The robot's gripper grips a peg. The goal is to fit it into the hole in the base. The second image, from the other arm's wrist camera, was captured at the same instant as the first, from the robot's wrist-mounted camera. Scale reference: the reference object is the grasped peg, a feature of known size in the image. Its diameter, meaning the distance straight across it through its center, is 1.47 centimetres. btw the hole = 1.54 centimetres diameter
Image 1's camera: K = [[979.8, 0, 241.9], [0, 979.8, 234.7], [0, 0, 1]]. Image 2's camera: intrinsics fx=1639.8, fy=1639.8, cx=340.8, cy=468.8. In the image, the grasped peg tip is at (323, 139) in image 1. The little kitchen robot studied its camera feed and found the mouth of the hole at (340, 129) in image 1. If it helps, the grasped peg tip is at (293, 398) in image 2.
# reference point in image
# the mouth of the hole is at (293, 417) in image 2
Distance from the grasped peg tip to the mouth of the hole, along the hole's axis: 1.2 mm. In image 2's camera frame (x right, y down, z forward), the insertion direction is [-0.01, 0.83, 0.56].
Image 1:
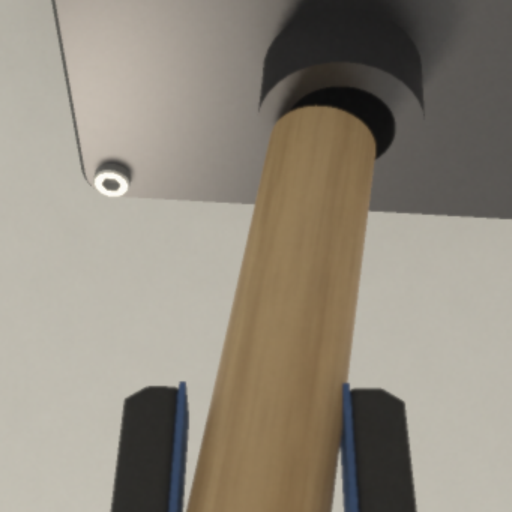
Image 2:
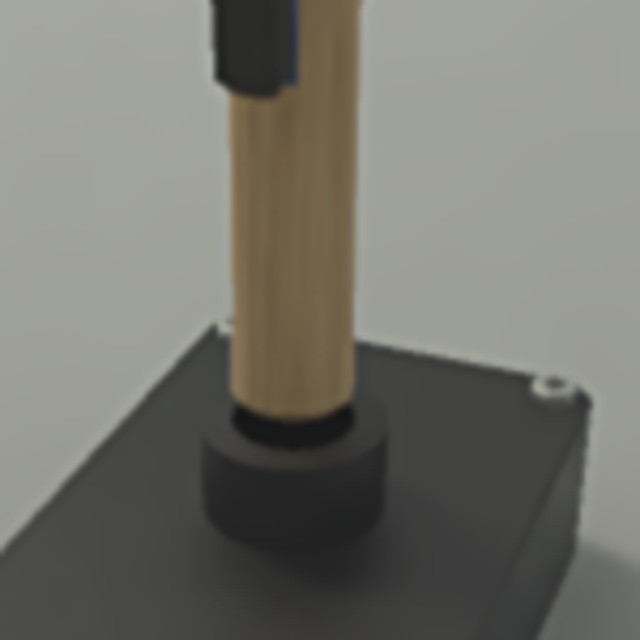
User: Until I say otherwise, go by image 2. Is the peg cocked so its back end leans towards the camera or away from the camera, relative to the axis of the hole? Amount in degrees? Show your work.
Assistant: Leading end at (293, 398)
30 mm back along its center line: (293, 161)
If it were straight, that would be at (291, 170)
The difference has a component of 9.3 px away from the camera
At about 3.54 px/mm, that's 9.3 / 3.54 = 2.6 mm
Its back end leans asin(2.6 / 30) = 5° that way, so its leading end points towards the camera
Answer: away, 5°

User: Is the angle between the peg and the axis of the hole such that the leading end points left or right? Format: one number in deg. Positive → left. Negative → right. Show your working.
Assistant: Leading end at (293, 398)
30 mm back along its center line: (293, 161)
If it were straight, that would be at (291, 170)
The difference has a component of 2.6 px right
At about 8.83 px/mm, that's 2.6 / 8.83 = 0.3 mm
Its back end leans asin(0.3 / 30) = 1° that way, so its leading end points left
Answer: 1

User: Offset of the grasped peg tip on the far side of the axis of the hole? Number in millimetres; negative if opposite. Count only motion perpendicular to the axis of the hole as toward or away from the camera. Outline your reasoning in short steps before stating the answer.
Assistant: Image 2: leading end at (293, 398), hole at (293, 417)
Image 1: leading end at (323, 139), hole at (340, 129)
Let g be the gap along the axis, d the offset away from image 2's camera, and s the offset to the right in image 2
s ≈ -0.1 mm
In image 2 it looks 2.3 mm out along the axis: 0.85 g + 0.53 d = 2.3
In image 1 it looks -2.3 mm across the axis (right is positive): -0.94 d - 0.34 s = -2.3
Solving: g = 1.2 mm, d = 2.5 mm
Answer: 2.5
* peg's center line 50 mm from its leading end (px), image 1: (267, 461)
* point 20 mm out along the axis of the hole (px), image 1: (336, 235)
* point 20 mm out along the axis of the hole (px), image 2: (292, 269)
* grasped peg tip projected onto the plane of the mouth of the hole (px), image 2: (293, 406)
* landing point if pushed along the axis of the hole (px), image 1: (323, 133)

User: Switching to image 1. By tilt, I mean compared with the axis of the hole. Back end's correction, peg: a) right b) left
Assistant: a
